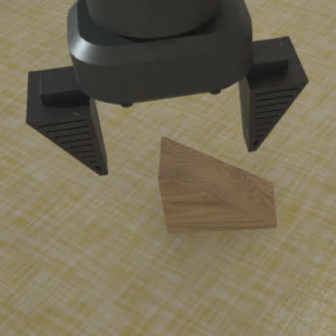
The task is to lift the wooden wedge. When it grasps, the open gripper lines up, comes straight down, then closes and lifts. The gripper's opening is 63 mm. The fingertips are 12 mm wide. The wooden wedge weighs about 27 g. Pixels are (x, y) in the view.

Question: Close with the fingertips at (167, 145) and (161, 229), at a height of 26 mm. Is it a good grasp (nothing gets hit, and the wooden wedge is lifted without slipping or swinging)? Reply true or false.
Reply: true
